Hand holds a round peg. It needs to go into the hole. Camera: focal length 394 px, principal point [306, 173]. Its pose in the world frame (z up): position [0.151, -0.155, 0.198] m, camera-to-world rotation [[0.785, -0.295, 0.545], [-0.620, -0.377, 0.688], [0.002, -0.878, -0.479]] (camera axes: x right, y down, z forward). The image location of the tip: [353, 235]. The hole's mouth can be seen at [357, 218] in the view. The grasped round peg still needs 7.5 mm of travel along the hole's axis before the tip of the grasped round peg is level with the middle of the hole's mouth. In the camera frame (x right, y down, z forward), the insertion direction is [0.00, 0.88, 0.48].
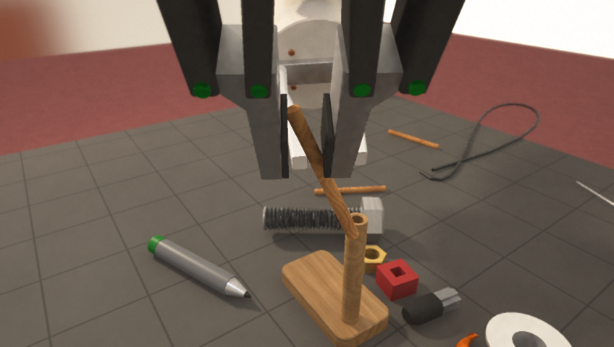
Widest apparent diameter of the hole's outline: 13 px
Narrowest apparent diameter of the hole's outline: 8 px
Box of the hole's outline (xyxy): [350, 214, 364, 222]
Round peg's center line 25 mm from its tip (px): [334, 196]
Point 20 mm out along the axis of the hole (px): [360, 184]
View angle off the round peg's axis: 44°
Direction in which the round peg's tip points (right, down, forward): [0.38, 0.72, 0.58]
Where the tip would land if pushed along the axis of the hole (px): [352, 248]
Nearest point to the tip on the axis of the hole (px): [358, 206]
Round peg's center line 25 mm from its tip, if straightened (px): [356, 187]

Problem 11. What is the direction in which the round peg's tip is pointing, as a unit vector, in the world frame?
[0.40, -0.11, -0.91]

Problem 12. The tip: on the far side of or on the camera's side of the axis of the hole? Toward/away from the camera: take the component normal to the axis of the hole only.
Camera's side

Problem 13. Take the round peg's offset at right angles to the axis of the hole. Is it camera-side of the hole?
Yes.

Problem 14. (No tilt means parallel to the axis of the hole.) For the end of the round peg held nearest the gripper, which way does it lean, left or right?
left

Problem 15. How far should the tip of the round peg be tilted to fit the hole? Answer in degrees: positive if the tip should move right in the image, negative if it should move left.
-20°

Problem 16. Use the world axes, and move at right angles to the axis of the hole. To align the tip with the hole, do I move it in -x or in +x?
+x

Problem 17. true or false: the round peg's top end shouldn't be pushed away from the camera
false

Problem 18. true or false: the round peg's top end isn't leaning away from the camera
true

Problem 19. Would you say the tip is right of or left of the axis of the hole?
Left

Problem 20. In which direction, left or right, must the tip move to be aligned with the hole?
Right

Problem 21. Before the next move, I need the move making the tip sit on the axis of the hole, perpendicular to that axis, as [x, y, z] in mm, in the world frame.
[18.6, 15.5, 0.0]
